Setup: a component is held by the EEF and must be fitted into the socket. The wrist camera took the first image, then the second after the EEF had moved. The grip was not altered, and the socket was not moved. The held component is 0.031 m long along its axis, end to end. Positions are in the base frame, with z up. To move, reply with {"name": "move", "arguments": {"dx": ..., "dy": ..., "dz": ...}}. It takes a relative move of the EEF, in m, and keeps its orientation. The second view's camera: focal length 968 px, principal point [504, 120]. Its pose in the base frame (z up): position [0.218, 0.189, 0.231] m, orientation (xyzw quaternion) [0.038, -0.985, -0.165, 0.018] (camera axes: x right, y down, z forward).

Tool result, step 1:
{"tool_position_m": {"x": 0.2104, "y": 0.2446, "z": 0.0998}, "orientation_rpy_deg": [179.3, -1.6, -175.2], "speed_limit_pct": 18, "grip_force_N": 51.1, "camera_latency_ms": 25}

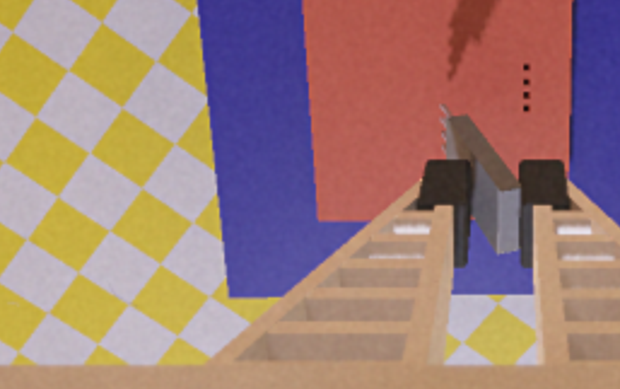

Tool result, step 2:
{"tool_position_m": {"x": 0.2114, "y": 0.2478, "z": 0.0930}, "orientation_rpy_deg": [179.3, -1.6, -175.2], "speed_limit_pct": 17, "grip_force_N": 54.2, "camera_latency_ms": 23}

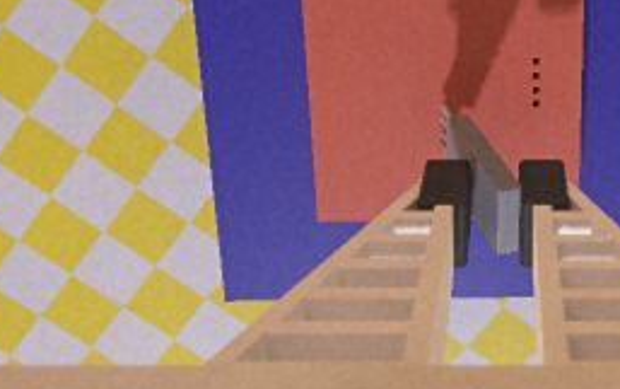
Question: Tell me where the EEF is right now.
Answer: {"x": 0.2114, "y": 0.2478, "z": 0.0930}
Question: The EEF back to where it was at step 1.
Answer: {"name": "move", "arguments": {"dx": -0.0010, "dy": -0.0032, "dz": 0.0068}}
